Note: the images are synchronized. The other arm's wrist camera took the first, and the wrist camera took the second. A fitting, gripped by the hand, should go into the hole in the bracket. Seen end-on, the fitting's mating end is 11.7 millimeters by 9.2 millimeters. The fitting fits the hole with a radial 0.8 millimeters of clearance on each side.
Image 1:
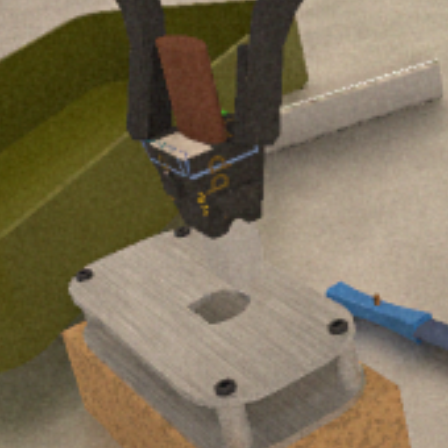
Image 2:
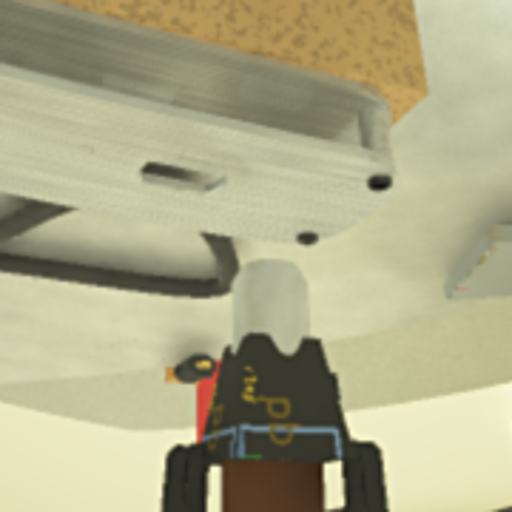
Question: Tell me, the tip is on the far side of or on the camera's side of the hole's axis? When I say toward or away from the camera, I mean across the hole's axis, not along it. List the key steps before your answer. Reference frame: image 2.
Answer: Image 2: tip at [269, 268], hole at [182, 178]
Image 1: tip at [237, 276], hole at [217, 306]
Let g be the gap along the axis, d the offset away from image 2's camera, and s the offset to the right in image 2
s ≈ 13.6 mm
In image 2 it looks 13.4 mm out along the axis: 0.9 g + 0.44 d - 0.03 s = 13.4
In image 1 it looks 4.5 mm out along the axis: 0.88 g - 0.32 d - 0.34 s = 4.5
Solving: g = 12.5 mm, d = 5.8 mm
Final answer: Far side
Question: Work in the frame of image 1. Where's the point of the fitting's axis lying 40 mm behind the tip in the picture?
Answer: [190, 82]
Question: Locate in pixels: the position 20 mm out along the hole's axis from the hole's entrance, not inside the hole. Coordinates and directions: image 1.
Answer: [195, 220]
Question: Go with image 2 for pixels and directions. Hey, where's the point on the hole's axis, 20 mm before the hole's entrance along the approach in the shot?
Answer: [177, 301]
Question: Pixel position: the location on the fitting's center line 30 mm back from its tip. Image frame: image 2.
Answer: [273, 462]
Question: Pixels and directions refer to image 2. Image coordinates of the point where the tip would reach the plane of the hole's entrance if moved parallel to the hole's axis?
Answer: [268, 196]
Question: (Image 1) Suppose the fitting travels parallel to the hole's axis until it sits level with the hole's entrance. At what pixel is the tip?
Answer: [250, 331]
